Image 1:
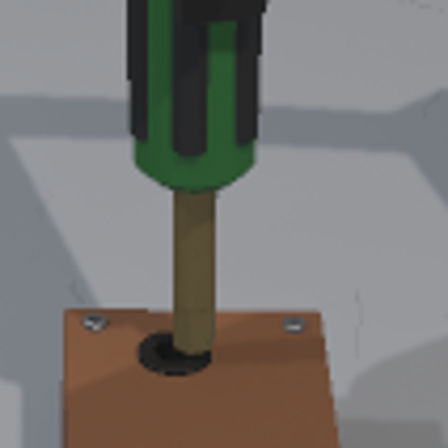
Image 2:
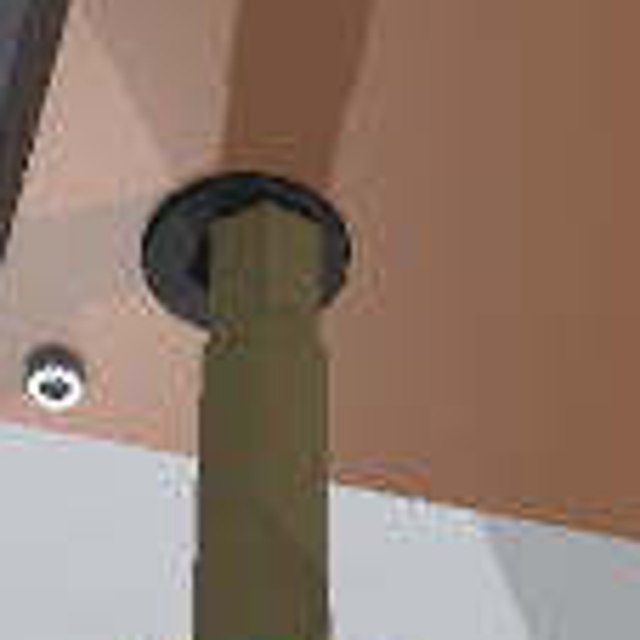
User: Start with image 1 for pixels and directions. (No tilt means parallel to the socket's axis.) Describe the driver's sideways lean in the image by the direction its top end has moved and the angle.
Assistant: Left, 2°

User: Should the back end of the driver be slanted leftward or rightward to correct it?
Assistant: It should be slanted rightward.

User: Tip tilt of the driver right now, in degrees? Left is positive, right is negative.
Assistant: -2°

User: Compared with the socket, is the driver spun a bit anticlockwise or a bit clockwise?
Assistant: anticlockwise

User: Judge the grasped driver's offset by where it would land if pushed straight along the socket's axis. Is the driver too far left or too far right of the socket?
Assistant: right

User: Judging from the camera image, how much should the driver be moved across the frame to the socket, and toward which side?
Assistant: 3.5 mm toward the left

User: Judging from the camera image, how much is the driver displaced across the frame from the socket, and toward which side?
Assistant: 3.5 mm toward the right
